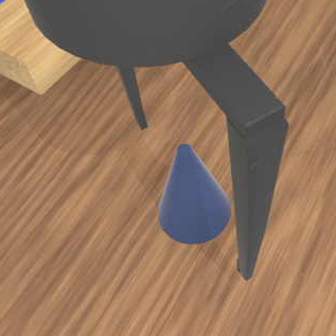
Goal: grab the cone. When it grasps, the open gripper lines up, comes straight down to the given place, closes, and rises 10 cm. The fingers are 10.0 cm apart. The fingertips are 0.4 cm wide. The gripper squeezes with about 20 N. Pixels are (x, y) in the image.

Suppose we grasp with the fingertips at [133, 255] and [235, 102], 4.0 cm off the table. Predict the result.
It's held firmly, and lifts cleanly.
